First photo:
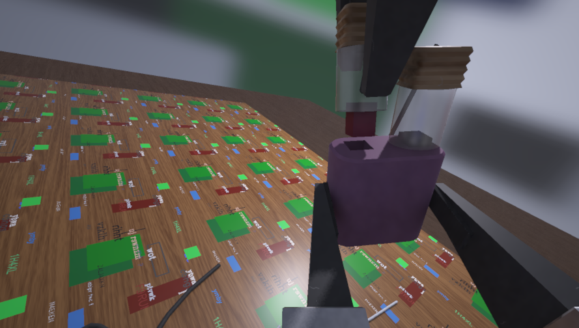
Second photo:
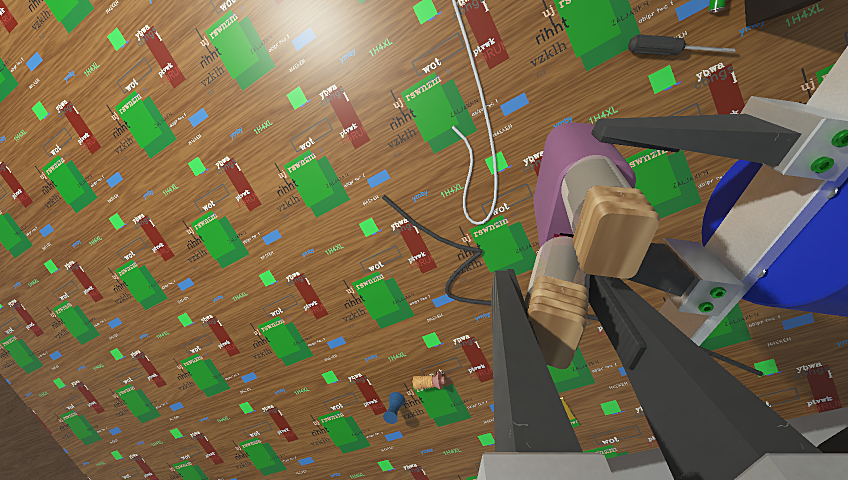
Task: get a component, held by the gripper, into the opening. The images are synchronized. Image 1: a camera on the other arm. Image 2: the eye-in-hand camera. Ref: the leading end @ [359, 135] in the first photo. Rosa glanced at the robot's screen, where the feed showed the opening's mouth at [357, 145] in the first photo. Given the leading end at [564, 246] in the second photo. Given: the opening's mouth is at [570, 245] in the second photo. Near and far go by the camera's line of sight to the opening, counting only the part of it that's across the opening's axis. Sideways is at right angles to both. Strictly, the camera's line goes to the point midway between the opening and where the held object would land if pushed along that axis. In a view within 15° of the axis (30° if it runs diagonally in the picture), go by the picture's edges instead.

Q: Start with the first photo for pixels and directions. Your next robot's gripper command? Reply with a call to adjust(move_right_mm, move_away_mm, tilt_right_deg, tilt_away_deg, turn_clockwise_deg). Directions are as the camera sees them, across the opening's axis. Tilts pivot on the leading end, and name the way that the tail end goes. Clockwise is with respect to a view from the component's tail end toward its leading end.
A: adjust(-0.1, -2.9, 5, -12, 0)
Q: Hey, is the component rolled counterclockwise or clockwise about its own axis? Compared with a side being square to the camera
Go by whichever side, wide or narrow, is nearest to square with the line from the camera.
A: counterclockwise
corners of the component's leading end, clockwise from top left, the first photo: [345, 134], [365, 133], [374, 136], [353, 137]
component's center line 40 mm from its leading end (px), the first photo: [365, 20]
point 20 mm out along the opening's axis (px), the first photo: [364, 92]
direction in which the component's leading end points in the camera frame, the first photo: [0.03, 0.96, 0.26]
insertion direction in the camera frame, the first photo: [0.01, 0.89, 0.46]
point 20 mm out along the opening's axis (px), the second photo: [581, 283]
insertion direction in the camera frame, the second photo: [0.19, -0.55, 0.81]
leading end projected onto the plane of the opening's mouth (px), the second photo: [563, 241]
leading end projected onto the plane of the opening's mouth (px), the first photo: [358, 142]
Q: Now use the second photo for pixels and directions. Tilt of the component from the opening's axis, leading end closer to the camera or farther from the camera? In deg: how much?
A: farther, 5°
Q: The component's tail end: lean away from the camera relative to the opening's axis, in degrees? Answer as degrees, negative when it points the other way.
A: -5
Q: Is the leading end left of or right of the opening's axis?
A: left
